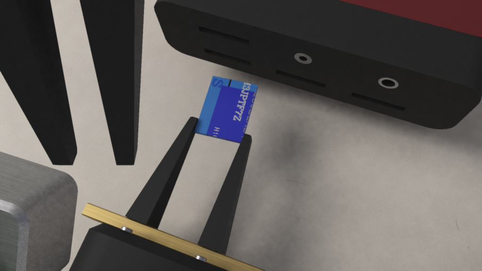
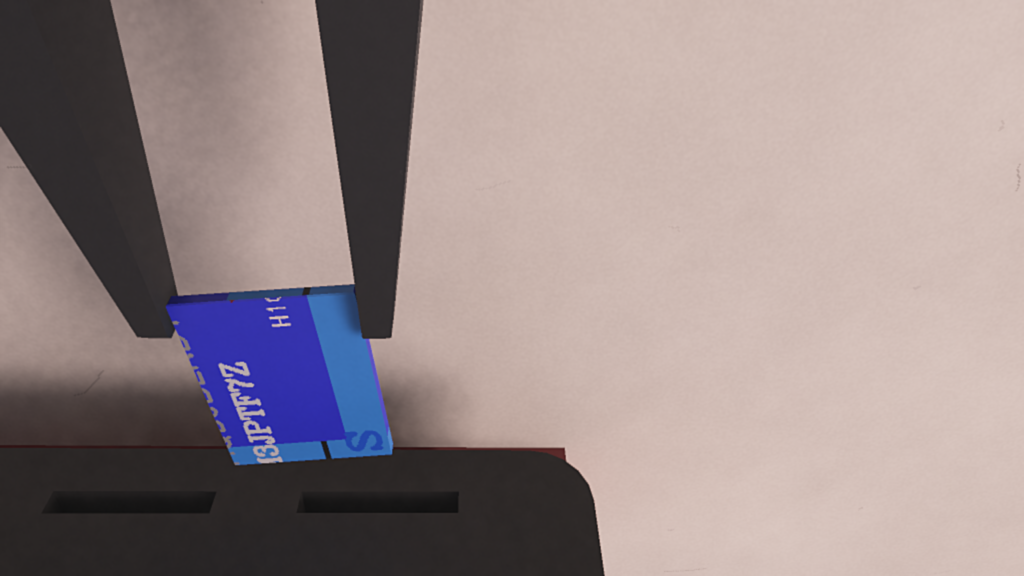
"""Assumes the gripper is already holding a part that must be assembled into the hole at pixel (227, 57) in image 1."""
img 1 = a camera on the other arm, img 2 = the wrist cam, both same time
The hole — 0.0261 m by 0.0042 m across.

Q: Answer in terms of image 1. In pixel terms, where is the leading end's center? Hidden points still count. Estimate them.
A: (235, 81)
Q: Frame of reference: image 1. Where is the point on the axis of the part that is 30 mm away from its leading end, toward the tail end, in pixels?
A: (219, 134)
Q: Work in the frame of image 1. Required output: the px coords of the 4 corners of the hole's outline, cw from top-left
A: (203, 48), (250, 61), (250, 66), (204, 52)
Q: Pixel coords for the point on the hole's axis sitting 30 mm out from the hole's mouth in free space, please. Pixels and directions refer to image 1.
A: (205, 106)
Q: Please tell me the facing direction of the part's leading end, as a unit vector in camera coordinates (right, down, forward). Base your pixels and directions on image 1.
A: [0.26, -0.91, 0.33]
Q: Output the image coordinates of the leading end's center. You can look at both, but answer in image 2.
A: (314, 455)
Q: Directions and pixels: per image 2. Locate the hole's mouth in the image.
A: (379, 502)
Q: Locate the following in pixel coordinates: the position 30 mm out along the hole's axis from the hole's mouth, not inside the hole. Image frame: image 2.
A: (365, 372)
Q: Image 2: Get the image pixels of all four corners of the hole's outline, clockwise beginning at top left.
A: (301, 491), (458, 491), (458, 513), (296, 513)
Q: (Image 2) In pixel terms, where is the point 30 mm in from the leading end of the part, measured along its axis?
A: (265, 306)
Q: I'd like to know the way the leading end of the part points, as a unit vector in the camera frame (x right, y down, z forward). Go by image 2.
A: [0.05, 0.78, 0.62]
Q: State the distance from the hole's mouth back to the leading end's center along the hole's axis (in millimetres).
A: 12 mm
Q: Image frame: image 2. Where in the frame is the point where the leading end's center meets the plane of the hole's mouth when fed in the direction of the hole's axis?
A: (323, 501)
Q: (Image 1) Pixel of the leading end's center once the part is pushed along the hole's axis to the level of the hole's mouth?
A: (243, 62)
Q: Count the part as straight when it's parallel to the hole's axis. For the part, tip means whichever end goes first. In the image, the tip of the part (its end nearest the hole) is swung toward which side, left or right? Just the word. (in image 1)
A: left
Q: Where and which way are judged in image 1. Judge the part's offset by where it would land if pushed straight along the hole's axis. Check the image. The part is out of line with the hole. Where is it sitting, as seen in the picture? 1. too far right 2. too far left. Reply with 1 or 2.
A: 1
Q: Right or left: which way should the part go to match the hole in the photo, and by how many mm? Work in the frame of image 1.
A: Left, 9 mm
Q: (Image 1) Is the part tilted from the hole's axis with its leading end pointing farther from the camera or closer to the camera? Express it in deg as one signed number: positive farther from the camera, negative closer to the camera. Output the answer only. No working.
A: +1
